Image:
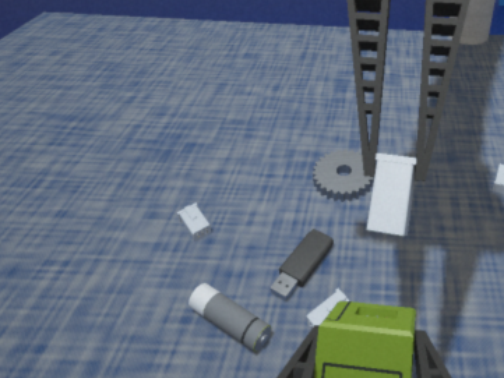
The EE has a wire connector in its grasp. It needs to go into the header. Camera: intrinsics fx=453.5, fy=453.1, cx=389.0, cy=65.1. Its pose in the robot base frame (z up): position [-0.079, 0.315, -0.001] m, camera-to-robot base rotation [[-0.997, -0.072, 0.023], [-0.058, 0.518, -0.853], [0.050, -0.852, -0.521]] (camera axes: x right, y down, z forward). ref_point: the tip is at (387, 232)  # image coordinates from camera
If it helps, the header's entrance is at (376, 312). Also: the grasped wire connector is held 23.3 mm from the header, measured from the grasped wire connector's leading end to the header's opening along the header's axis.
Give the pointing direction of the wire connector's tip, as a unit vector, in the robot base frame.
[0.07, 0.75, -0.66]
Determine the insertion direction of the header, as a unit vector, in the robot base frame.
[0.00, 0.71, -0.70]
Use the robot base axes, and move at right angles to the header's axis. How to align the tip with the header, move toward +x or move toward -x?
+x
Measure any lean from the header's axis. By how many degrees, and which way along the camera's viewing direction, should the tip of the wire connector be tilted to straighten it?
3.5° away from the camera
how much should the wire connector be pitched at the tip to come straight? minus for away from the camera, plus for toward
-3.5°
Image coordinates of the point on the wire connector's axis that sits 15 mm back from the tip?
(394, 184)
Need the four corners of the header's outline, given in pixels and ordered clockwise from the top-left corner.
(358, 306), (398, 310), (396, 319), (354, 314)
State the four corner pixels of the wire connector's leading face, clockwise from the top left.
(365, 230), (371, 229), (407, 235), (403, 236)
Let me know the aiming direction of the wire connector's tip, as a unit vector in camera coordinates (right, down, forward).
[-0.15, 0.94, -0.30]
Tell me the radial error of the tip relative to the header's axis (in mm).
2
